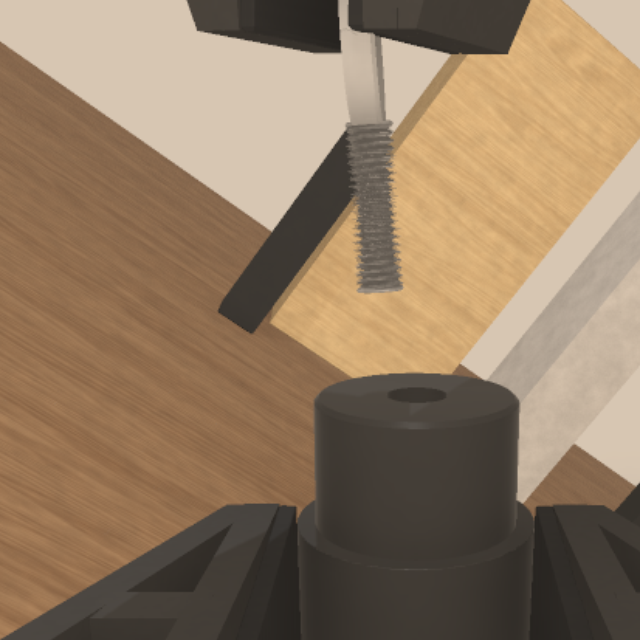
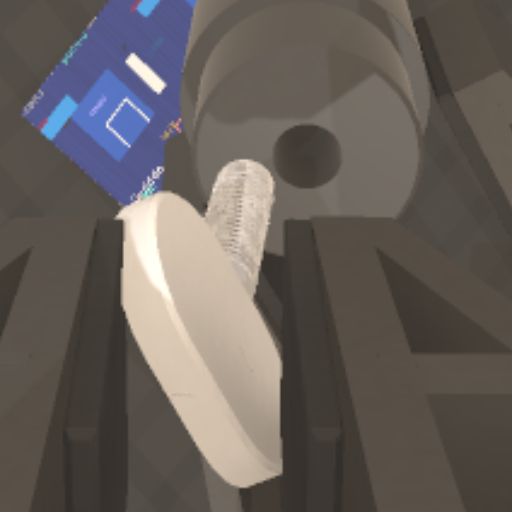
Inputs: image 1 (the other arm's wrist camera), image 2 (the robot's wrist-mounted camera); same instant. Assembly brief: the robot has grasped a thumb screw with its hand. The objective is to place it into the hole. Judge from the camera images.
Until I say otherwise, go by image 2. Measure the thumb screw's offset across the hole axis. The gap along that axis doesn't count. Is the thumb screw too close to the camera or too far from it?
Too close
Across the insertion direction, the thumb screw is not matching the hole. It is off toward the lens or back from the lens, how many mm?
Toward the lens, 1.4 mm.
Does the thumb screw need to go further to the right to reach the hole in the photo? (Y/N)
Y
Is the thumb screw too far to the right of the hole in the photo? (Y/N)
N
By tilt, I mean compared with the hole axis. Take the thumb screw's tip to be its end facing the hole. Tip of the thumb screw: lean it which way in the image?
Left
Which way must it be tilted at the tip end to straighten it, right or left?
left
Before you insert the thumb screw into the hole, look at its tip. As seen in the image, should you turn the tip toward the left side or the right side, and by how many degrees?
The left side, 4.7 degrees
